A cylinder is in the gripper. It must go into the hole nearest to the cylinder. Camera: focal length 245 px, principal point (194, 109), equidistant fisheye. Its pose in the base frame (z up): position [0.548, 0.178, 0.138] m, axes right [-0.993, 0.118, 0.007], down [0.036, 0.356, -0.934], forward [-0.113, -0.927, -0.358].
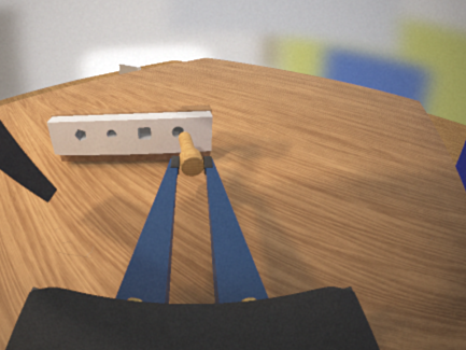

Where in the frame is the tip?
(184, 137)
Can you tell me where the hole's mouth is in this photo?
(178, 132)
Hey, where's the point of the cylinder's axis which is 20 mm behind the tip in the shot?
(187, 147)
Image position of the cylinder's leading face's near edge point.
(183, 131)
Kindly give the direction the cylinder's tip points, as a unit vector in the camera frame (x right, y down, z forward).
[-0.15, -0.31, 0.94]
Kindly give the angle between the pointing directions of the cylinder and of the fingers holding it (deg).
8
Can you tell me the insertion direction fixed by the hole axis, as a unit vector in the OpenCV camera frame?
[-0.12, -0.36, 0.93]
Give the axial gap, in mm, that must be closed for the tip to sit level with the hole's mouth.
12 mm
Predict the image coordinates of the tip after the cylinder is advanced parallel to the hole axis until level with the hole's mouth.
(183, 131)
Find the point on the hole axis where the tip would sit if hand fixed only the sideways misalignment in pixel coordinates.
(178, 138)
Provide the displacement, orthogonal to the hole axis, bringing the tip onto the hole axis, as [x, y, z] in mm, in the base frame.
[5.2, 0.0, -0.2]
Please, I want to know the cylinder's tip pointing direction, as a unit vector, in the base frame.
[0.03, -1.00, -0.05]
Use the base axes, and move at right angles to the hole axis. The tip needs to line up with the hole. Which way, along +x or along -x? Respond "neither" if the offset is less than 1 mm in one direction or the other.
+x
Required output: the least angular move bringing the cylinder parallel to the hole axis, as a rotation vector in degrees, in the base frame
[-3, 0, -2]
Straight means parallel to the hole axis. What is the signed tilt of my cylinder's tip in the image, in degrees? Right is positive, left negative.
-2°
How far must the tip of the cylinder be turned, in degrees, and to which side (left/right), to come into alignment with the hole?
2 degrees, right
